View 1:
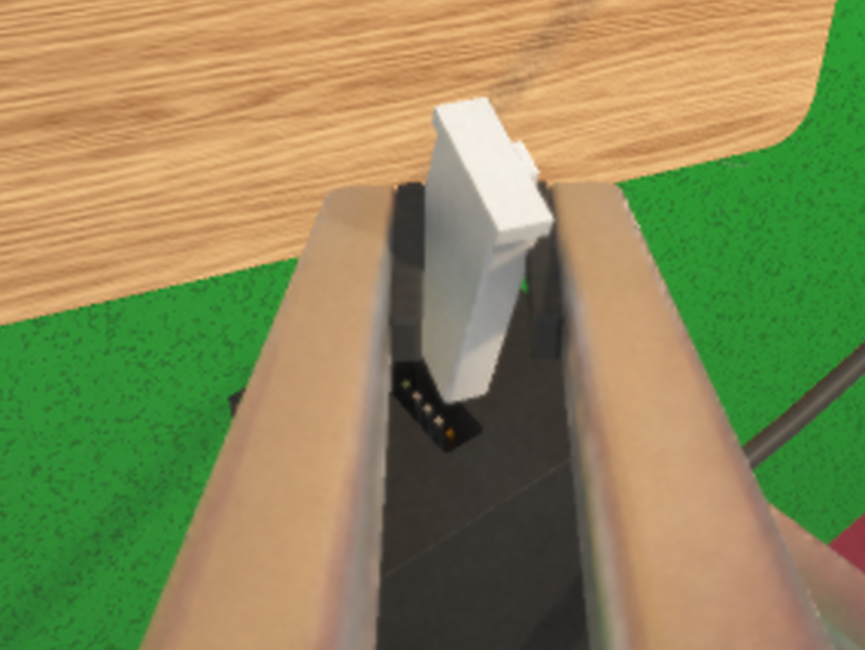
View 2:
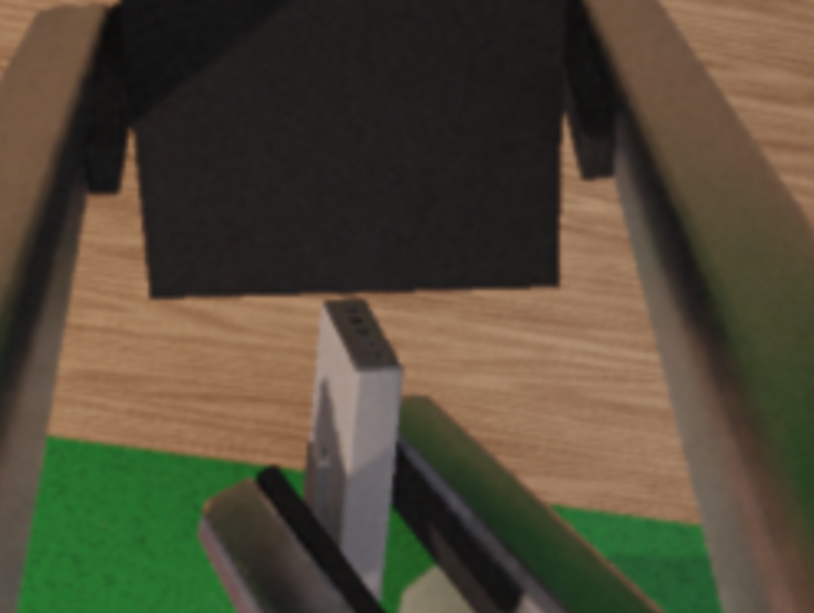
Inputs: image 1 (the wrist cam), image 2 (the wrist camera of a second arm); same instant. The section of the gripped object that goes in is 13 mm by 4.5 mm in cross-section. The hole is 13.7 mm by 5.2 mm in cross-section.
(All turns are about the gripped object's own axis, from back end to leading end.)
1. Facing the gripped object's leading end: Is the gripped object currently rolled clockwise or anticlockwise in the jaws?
Clockwise
